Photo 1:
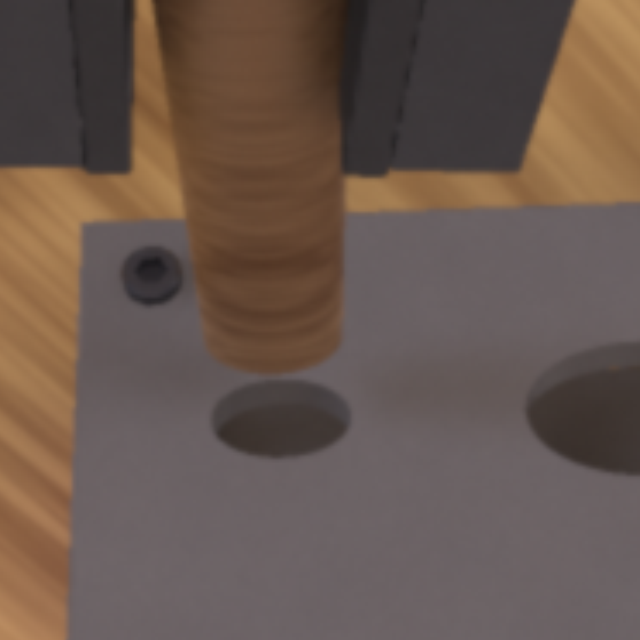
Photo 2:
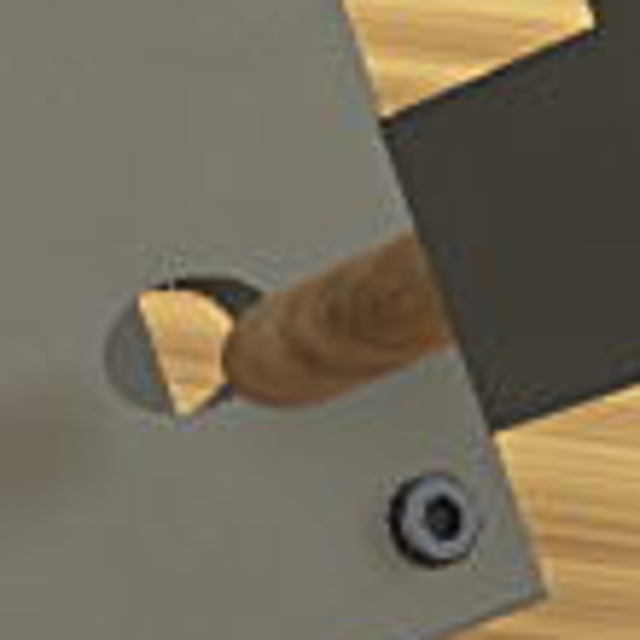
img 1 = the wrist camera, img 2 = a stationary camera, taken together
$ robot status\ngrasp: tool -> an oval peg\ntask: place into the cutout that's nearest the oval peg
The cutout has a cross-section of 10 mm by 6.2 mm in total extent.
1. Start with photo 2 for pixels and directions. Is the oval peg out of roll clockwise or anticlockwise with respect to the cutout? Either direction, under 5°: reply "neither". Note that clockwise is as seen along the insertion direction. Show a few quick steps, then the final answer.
Across its tip, its midline runs from [281, 301] to [318, 396]
Matched to the cutout, that would run from [281, 301] to [318, 396]
So it's rolled about 0°
So: neither

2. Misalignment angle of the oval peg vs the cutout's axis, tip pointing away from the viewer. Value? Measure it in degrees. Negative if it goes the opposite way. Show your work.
If it were straight, the oval peg would be seen about 33° from end-on
It's seen about 33° from end-on
Its rear end leans 33 - 33 = 0°
So: 0

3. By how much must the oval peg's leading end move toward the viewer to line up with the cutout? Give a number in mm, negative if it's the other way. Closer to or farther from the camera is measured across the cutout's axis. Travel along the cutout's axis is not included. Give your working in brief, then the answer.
Photo 2: tip at [299, 348], cutout at [191, 344]
Photo 1: tip at [273, 339], cutout at [280, 418]
Let g be the gap along the axis, d the offset away from photo 2's camera, and s the offset downward in photo 2
s ≈ 1.7 mm
In photo 2 it looks 4.7 mm out along the axis: 0.53 g + 0.85 d = 4.7
In photo 1 it looks -0.1 mm across the axis (right is positive): -1.0 d + 0.07 s = -0.1
Solving: g = 8.5 mm, d = 0.2 mm
So: 0.2

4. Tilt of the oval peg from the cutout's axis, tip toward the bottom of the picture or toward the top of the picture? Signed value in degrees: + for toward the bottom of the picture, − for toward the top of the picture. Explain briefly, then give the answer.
Tip at [299, 348]
10 mm back along its center line: [410, 298]
If it were straight, that would be at [416, 311]
The difference has a component of 14.3 px toward the top of the picture
At about 22.44 px/mm, that's 14.3 / 22.44 = 0.6 mm
Its rear end leans asin(0.6 / 10) = 3° that way, so its tip points toward the bottom of the picture
So: 3

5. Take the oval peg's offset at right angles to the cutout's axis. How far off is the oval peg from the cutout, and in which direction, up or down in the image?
1.7 mm down

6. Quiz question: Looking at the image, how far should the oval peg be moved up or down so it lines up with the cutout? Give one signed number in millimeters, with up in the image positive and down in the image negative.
+1.7 mm
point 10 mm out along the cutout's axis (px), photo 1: [276, 350]
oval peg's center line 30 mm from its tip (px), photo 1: [256, 88]
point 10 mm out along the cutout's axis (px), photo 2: [301, 307]
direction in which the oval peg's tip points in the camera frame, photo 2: [-0.43, 0.20, 0.88]
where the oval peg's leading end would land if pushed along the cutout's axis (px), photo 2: [207, 378]
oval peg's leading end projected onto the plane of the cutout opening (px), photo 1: [277, 396]
